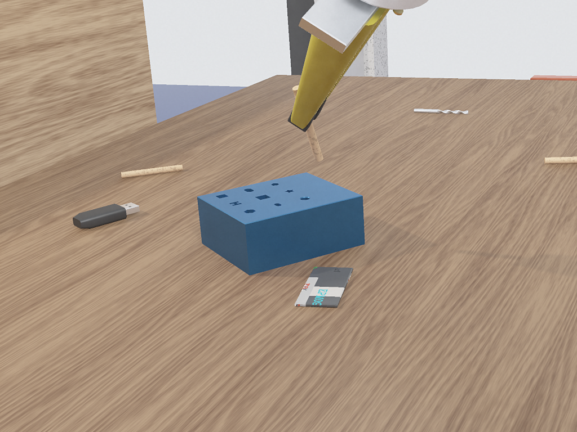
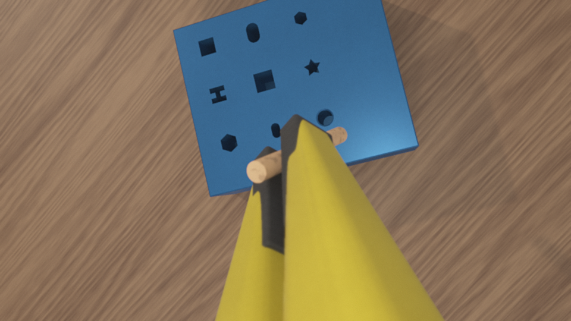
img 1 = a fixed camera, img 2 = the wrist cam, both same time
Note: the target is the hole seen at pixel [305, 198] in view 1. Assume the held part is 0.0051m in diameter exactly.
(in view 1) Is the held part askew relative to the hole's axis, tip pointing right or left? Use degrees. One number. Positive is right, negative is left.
12

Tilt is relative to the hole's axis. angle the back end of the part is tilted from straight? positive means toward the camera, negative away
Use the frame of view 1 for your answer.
+18°

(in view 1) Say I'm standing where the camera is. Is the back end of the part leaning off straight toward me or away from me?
Toward

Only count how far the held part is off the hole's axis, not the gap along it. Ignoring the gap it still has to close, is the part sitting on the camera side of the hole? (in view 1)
Yes

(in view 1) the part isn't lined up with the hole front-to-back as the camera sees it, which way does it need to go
back, away from the camera

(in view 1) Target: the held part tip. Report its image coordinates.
[319, 159]

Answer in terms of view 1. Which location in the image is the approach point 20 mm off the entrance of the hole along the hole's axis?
[303, 167]

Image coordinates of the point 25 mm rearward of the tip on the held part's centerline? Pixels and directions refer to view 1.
[308, 124]

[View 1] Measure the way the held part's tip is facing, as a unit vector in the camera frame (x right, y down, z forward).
[0.27, 0.76, 0.58]

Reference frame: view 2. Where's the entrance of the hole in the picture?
[324, 117]

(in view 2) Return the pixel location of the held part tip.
[339, 134]

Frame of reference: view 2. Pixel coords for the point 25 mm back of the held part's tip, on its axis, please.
[305, 150]

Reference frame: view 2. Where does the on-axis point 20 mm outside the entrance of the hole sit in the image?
[317, 110]

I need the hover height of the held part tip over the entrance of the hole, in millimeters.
25.9 mm

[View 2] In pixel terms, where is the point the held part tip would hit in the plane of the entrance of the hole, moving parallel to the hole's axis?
[346, 140]

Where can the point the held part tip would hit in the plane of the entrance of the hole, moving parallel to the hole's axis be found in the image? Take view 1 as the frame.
[321, 200]
